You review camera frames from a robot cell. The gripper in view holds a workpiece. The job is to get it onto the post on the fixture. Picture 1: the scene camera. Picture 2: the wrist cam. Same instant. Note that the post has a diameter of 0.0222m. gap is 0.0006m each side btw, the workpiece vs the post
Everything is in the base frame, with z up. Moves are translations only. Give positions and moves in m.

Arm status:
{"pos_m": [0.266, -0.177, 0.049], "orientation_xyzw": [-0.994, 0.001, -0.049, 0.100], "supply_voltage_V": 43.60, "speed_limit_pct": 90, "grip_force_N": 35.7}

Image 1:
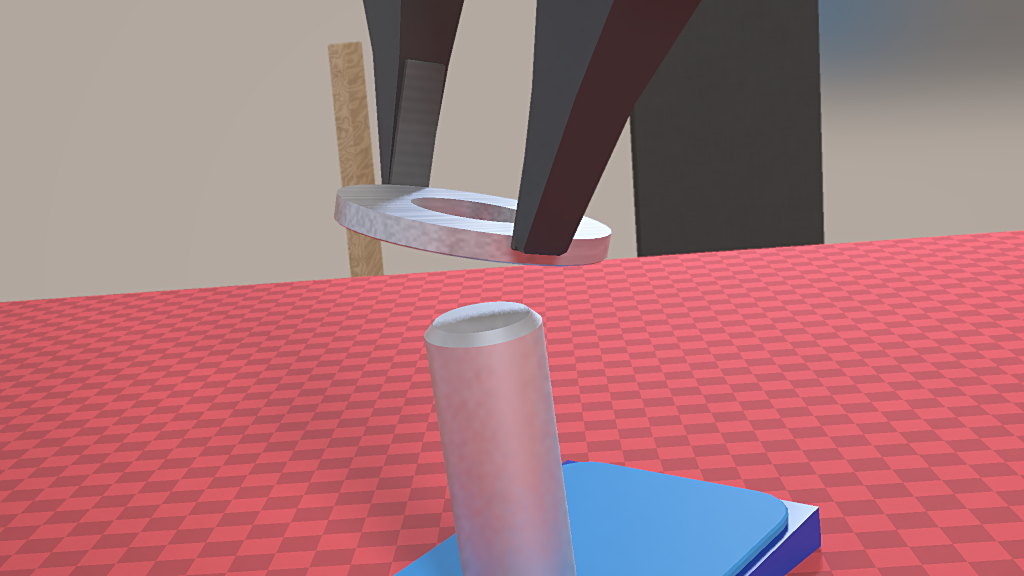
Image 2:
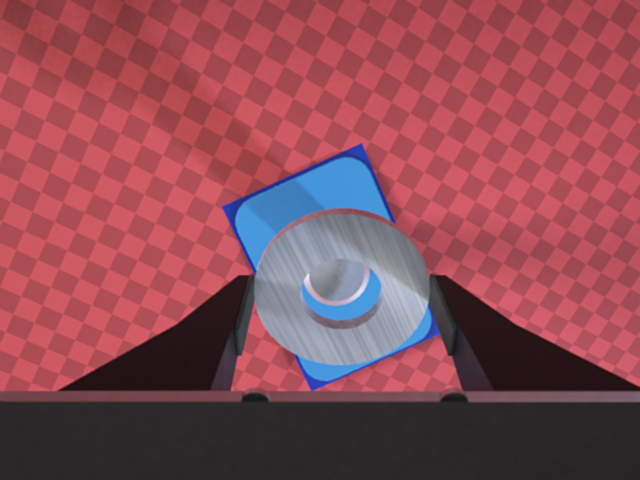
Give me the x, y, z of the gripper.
[0.266, -0.177, 0.049]

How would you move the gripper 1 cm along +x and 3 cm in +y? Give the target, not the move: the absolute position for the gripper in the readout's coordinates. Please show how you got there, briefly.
Now at [0.266, -0.177, 0.049]
Move by [0.010, 0.030, 0.000]
x: 0.266 + 0.010 = 0.276
y: -0.177 + 0.030 = -0.147
z: 0.049 + 0.000 = 0.049
=> [0.276, -0.147, 0.049]
